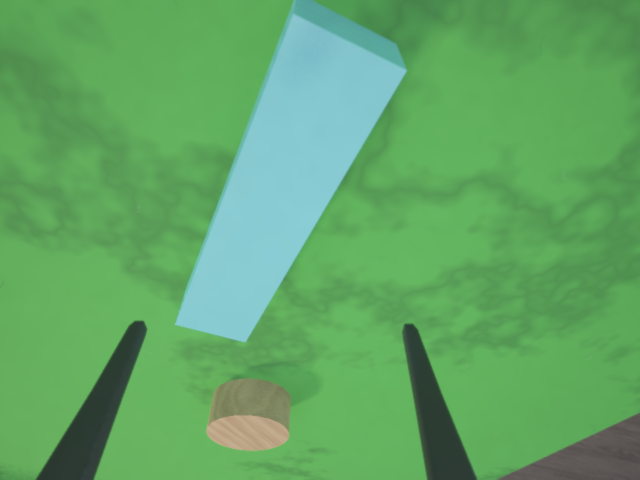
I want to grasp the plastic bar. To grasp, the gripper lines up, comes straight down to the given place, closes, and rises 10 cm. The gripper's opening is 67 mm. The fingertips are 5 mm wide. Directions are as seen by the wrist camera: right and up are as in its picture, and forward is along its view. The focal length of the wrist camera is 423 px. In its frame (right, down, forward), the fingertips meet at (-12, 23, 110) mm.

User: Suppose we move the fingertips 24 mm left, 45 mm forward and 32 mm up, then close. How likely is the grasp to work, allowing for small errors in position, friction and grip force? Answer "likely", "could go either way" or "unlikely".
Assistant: could go either way

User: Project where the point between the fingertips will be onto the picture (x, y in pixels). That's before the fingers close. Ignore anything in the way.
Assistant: (223, 215)

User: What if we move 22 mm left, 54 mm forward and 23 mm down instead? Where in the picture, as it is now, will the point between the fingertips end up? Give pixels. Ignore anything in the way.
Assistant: (232, 357)

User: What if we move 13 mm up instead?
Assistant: (274, 278)

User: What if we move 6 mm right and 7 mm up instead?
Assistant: (298, 301)
